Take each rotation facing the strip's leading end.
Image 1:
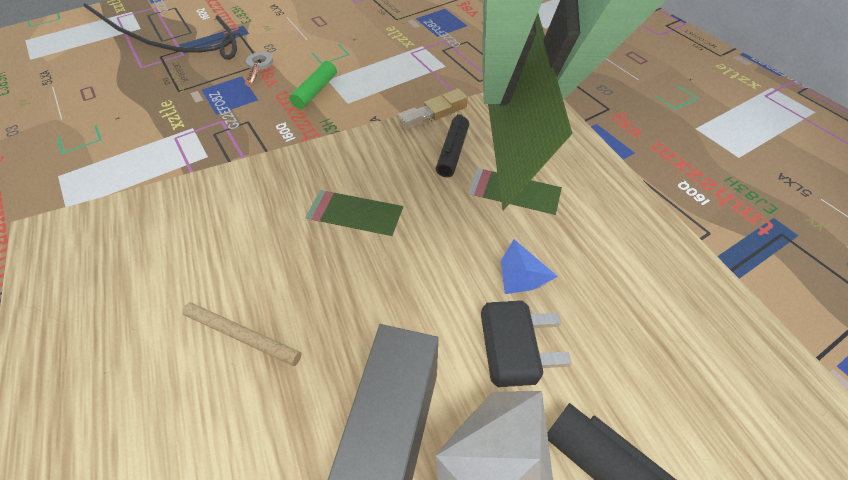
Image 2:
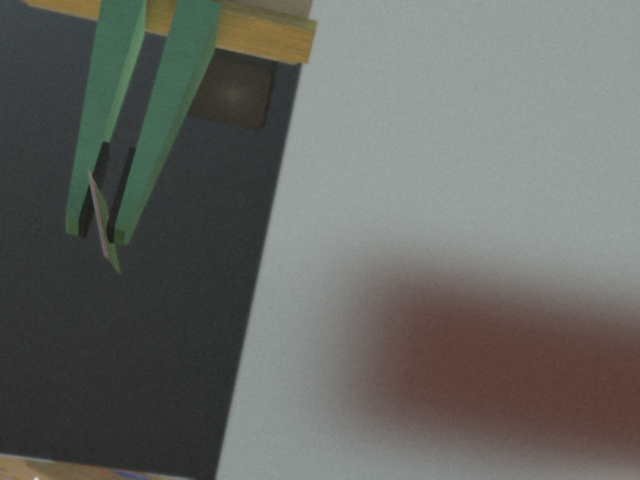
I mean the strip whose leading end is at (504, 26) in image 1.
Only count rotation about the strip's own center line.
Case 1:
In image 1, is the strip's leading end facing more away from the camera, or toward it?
away

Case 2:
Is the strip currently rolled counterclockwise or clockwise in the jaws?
counterclockwise
